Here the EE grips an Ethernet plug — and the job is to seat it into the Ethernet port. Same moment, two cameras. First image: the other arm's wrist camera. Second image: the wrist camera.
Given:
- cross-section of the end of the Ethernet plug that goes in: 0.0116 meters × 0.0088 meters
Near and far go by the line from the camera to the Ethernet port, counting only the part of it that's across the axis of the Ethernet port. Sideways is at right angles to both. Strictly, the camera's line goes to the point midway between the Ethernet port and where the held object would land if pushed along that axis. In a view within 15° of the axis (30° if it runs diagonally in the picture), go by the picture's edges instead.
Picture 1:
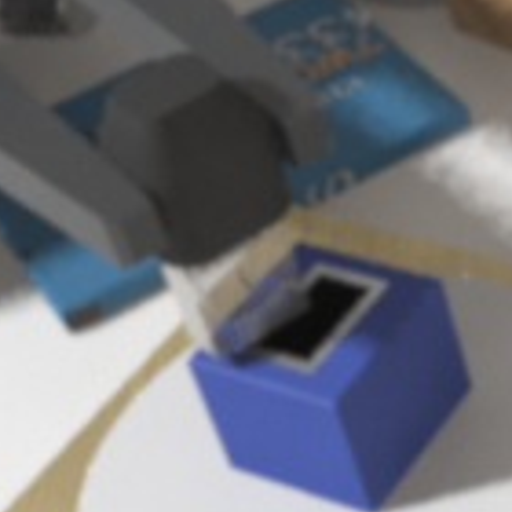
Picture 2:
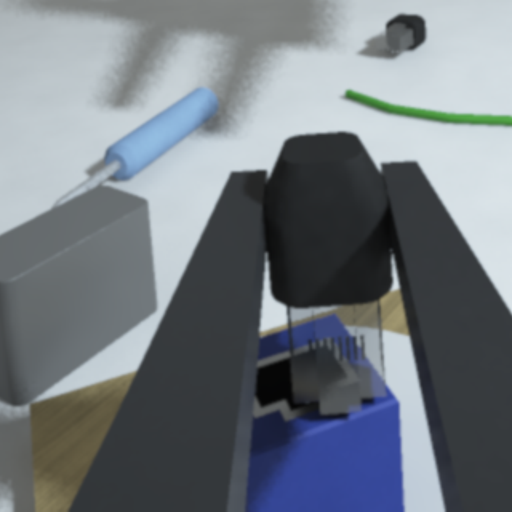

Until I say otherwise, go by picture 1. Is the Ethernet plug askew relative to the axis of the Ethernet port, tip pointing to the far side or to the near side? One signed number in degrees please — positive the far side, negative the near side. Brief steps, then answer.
Tip at (249, 321)
30 mm back along its center line: (171, 102)
If it were straight, that would be at (167, 104)
The difference has a component of 1.2 px to the far side
At about 5.61 px/mm, that's 1.2 / 5.61 = 0.2 mm
Its back end leans asin(0.2 / 30) = 0° that way
Answer: 0
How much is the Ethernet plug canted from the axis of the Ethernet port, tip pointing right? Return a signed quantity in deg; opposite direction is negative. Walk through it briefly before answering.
Tip at (249, 321)
30 mm back along its center line: (171, 102)
If it were straight, that would be at (167, 104)
The difference has a component of 4.2 px right
At about 10.38 px/mm, that's 4.2 / 10.38 = 0.4 mm
Its back end leans asin(0.4 / 30) = 1° that way, so its tip points left
Answer: -1
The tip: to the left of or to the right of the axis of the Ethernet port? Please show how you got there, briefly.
Tip at (249, 321), Ethernet port at (314, 317)
Gap along the axis ≈ 1.3 mm
Pushed straight in, it lands at (253, 330)
Its miss has a component of 62.0 px left
Scale that way ≈ 9.39 px/mm
Offset = 62.0 / 9.39 = 6.6 mm
Answer: left
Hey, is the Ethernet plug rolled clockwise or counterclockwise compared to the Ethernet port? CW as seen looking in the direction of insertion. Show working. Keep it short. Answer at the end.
Across its tip, its midline runs from (203, 349) to (294, 294)
Matched to the Ethernet port, that would run from (217, 356) to (281, 287)
So it's rolled about 22° clockwise
Answer: clockwise
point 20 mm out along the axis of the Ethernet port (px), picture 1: (265, 178)
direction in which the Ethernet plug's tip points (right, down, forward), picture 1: [0.12, 0.77, 0.62]
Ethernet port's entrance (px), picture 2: (295, 375)
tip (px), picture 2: (339, 382)
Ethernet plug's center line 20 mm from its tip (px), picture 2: (328, 238)
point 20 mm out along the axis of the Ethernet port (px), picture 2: (286, 235)
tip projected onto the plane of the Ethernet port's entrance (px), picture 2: (339, 391)
